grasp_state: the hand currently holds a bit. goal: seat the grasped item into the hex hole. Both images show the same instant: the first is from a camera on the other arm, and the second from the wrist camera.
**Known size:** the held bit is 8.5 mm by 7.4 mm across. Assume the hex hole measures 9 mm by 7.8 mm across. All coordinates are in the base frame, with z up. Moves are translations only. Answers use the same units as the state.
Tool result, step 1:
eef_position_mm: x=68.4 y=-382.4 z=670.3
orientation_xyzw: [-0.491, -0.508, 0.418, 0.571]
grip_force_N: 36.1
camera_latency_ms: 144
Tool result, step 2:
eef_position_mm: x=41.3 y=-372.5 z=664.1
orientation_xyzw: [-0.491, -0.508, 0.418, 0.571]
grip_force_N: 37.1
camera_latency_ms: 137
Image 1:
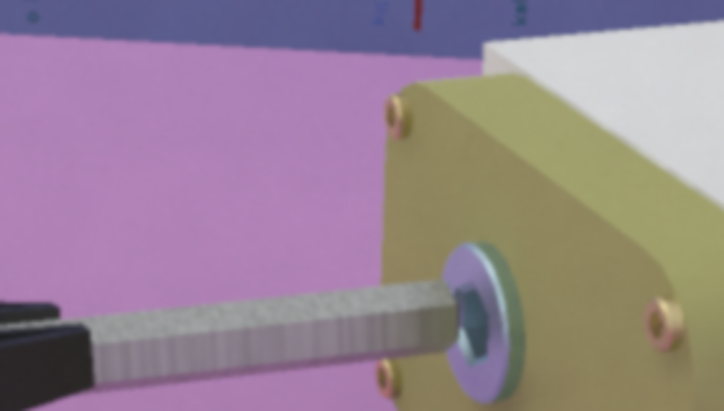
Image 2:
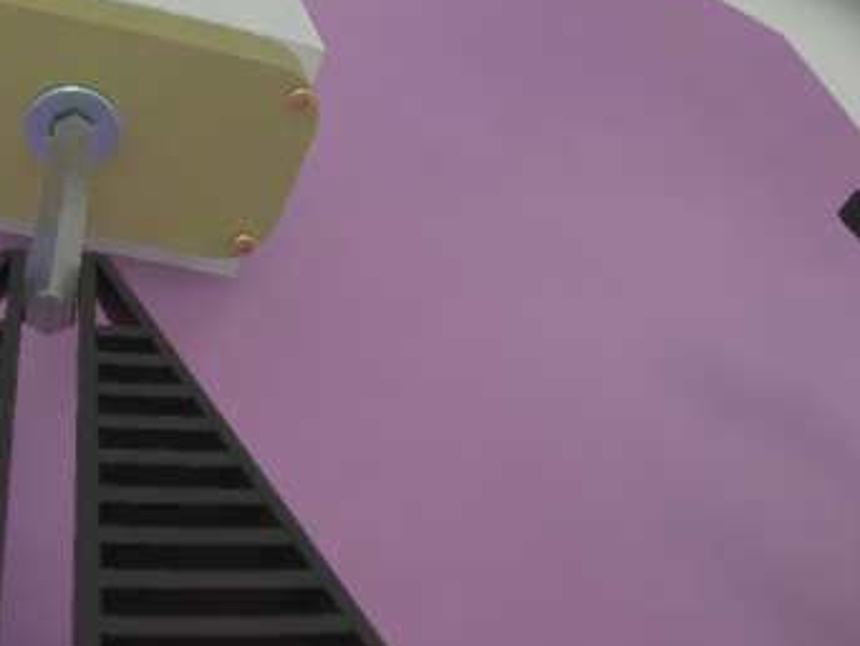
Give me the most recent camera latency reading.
137 ms

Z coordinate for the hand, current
664.1
